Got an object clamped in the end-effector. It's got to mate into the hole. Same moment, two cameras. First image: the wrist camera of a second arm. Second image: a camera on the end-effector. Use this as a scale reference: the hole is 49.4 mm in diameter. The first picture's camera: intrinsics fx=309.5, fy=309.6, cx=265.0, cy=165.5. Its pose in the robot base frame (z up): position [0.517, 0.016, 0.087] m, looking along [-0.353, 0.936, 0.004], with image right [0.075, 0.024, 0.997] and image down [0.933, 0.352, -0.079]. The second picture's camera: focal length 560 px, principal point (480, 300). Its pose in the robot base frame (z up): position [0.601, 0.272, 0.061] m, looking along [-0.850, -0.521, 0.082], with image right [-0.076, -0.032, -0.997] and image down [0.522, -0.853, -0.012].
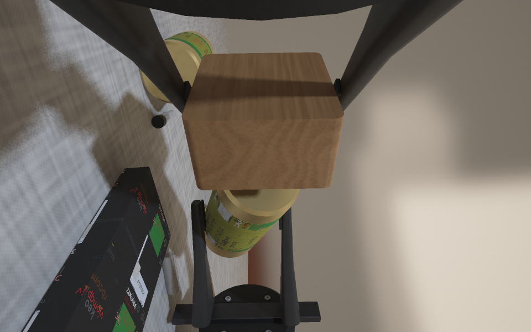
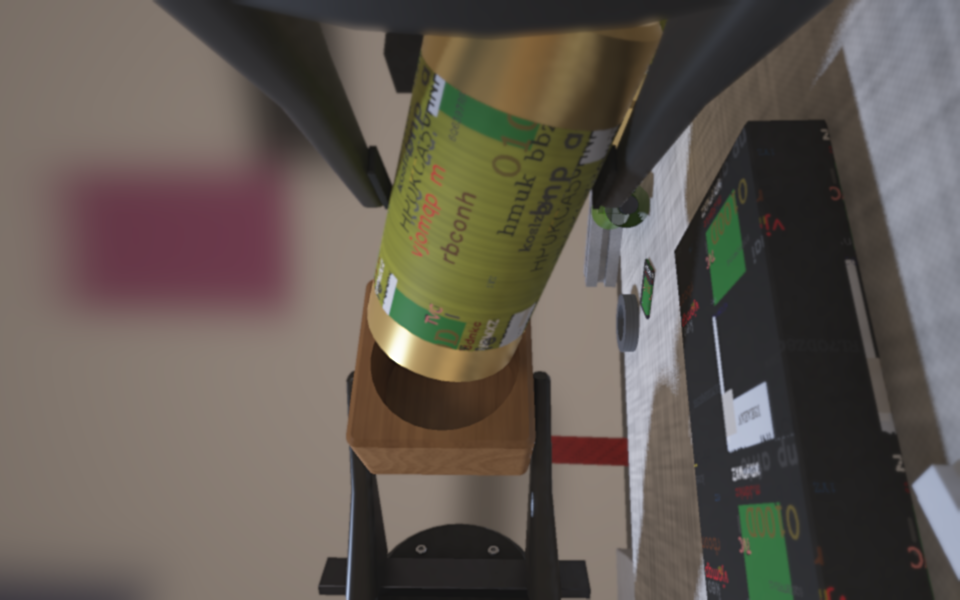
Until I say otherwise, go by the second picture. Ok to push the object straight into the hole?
Not yet. Swing the object's back end 20° left and 16° towards the camera, pivoting on its leading end. Shift the object 1.5 mm towards the camera. Then guide it straight in.
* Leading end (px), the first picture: (262, 175)
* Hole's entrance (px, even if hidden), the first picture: (262, 150)
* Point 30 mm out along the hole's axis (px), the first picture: (263, 191)
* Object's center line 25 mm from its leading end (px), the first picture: (251, 193)
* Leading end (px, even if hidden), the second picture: (442, 326)
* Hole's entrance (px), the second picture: (445, 357)
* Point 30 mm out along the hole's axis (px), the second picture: (437, 313)
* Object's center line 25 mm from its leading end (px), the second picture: (463, 263)
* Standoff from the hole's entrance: 18.8 mm
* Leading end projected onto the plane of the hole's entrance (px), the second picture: (446, 352)
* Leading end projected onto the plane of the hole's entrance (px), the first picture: (261, 148)
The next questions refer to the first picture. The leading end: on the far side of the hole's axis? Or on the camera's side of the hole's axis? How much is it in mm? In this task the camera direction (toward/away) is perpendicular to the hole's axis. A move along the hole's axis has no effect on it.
1.6 mm to the far side
